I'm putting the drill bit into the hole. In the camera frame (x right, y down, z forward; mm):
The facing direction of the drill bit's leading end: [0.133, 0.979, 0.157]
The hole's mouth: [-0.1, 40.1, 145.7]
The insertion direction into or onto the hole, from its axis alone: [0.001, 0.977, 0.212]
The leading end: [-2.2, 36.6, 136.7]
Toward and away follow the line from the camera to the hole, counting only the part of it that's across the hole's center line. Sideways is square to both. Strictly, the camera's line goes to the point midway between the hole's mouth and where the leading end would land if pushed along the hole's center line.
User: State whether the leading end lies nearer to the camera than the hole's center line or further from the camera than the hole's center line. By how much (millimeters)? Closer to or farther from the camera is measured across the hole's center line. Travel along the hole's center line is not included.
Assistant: 8.0 mm nearer

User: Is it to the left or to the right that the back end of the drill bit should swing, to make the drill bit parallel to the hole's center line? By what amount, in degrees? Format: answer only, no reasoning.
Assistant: 8° right

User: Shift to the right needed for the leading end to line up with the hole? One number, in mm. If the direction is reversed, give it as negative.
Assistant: 2.2

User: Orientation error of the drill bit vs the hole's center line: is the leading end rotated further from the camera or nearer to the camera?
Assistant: nearer
